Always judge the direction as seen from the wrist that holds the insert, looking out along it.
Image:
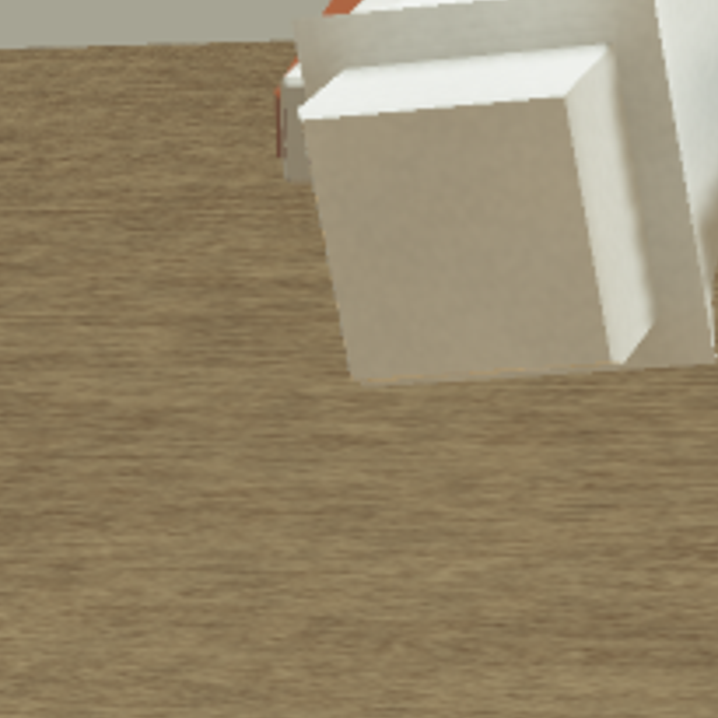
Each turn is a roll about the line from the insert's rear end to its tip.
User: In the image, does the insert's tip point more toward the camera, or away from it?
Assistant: toward
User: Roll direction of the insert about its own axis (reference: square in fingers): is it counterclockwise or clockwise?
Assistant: clockwise
